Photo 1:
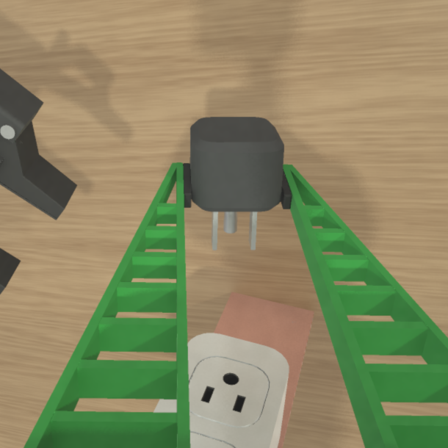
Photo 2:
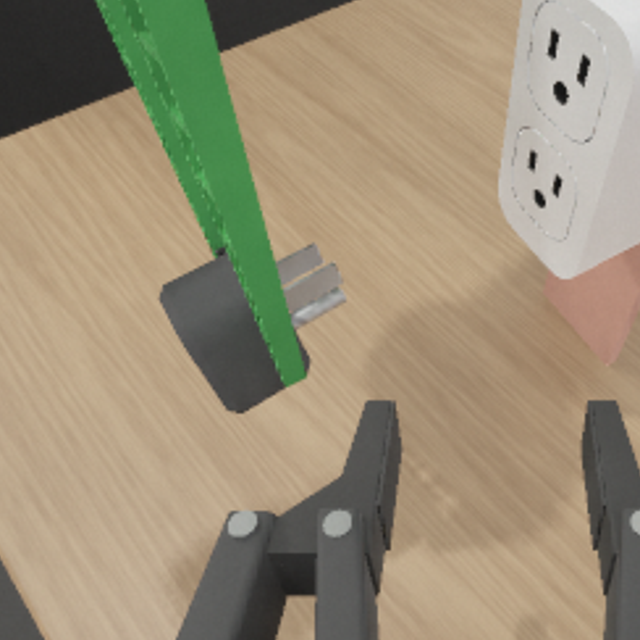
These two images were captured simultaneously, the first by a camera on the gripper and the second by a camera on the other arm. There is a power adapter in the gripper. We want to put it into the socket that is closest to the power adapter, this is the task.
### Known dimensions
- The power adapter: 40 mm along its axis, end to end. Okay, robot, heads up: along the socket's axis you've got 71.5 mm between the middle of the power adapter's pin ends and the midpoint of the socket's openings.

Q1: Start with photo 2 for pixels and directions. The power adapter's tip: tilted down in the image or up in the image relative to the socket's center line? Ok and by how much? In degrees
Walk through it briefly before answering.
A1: Tip at (335, 277)
30 mm back along its center line: (230, 334)
If it were straight, that would be at (225, 324)
The difference has a component of 11.4 px down in the image
At about 4.03 px/mm, that's 11.4 / 4.03 = 2.8 mm
Its rear end leans asin(2.8 / 30) = 5° that way, so its tip points up in the image
Answer: up, 5 deg
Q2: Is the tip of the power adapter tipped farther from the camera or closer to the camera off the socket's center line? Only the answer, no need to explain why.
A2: closer
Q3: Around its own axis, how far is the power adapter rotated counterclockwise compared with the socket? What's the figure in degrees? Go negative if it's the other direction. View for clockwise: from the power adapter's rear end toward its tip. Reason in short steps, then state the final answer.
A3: Across its tip, its midline runs from (325, 252) to (345, 300)
Matched to the socket, that would run from (330, 258) to (340, 294)
So it's rolled about 20° counterclockwise
Answer: 20
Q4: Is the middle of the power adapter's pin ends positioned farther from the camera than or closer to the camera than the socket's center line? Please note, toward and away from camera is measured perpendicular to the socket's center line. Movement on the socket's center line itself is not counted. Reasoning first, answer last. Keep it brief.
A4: Photo 2: tip at (335, 277), socket at (542, 185)
Photo 1: tip at (231, 239), socket at (226, 389)
Let g be the gap along the axis, d the offset away from photo 2's camera, and s the offset downward in photo 2
s ≈ 0.8 mm
In photo 2 it looks 59.9 mm out along the axis: 0.86 g + 0.52 d = 59.9
In photo 1 it looks -2.5 mm across the axis (right is positive): 0.76 d - 0.65 s = -2.5
Solving: g = 71.2 mm, d = -2.6 mm
Answer: closer
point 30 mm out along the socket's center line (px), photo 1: (231, 330)
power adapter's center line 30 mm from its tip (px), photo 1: (234, 157)
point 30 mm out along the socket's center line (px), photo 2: (461, 220)
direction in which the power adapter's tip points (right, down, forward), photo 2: [0.80, -0.49, 0.36]
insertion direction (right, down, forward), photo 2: [0.82, -0.40, 0.40]
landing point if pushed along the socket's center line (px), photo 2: (547, 185)
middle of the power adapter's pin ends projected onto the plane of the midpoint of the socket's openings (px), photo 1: (220, 390)
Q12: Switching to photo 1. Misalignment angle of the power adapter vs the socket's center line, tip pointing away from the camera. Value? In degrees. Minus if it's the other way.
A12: -5
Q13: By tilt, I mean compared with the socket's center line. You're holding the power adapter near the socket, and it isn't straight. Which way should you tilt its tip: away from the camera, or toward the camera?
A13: away
